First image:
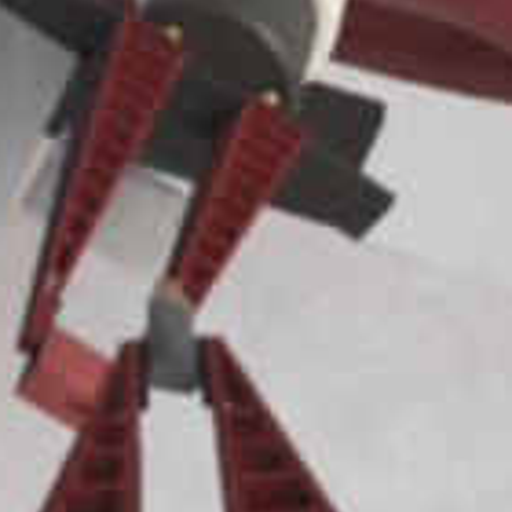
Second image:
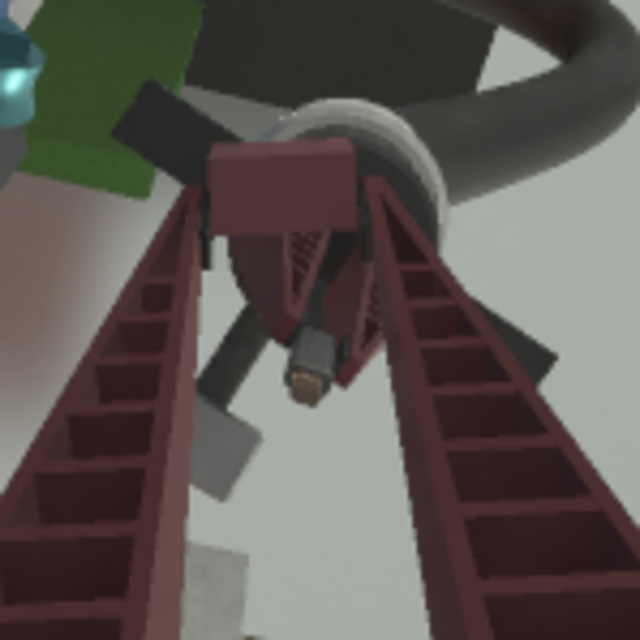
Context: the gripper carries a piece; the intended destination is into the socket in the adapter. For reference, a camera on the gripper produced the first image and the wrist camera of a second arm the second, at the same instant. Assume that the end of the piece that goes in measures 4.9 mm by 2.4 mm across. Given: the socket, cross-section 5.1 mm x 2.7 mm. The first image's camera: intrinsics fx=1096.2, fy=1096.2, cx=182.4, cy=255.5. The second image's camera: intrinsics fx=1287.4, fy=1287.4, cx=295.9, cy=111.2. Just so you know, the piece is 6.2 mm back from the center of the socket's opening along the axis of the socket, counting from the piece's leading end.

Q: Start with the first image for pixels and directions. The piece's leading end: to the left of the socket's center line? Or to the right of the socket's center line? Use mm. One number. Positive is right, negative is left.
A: 12
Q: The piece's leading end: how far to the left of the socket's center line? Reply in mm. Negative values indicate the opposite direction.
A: -12
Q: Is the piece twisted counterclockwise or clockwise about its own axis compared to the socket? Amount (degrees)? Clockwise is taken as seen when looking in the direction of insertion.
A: Hard to tell from this view: somewhere between 3.0° counterclockwise and 33.0° counterclockwise. I'd look again from closer, or from another side.
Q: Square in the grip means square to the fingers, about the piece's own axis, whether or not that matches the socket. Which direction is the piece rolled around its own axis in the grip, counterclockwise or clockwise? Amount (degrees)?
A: Can't tell exactly from this view: somewhere between 22.0° clockwise and 7.0° counterclockwise. A closer look or another angle would help.
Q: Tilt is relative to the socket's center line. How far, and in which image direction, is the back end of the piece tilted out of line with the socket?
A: 4.7° to the right
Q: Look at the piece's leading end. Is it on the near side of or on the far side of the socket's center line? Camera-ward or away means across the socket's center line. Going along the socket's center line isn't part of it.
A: Near side
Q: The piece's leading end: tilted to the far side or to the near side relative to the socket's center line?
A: Far side
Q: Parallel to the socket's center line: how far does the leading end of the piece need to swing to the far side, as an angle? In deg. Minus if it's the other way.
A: -1.9
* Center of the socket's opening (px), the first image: x=74, y=406
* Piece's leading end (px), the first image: x=167, y=285
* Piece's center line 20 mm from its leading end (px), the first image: x=170, y=331
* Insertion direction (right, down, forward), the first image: [0.05, -0.36, 0.93]
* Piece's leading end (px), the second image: x=304, y=397
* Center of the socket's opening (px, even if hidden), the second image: x=295, y=175
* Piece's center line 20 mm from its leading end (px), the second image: x=310, y=365
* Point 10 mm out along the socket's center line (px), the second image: x=294, y=165
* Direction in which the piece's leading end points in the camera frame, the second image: [-0.05, 0.04, -1.00]
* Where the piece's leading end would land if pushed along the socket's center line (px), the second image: x=305, y=410
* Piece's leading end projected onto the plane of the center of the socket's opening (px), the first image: x=170, y=272
